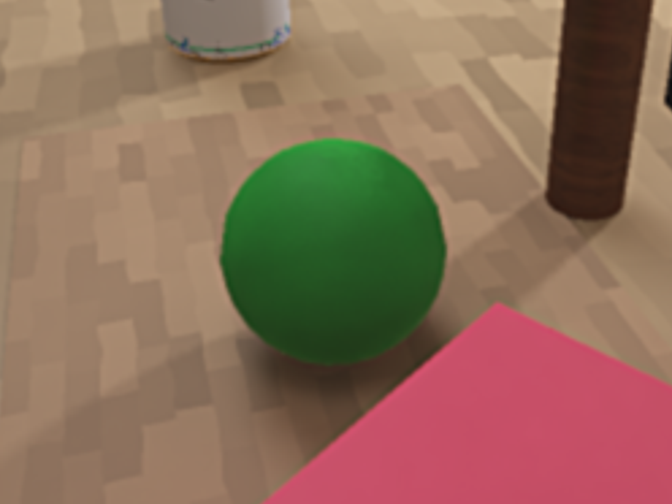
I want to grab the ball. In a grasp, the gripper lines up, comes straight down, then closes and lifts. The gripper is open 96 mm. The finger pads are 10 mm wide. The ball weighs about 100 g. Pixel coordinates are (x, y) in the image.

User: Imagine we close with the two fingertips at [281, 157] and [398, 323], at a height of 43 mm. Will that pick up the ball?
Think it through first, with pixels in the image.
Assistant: Way in: clear.
The fingers overlap it by 26 mm from their tips.
Width at the pads: 65 mm
Once gripped, the pads press on it about 10° from head-on.
Weight: about 100 g
Center of mass: [334, 250], 2 mm horizontally from the middle of where it's gripped
The pads can hold that.
Answer: Yes
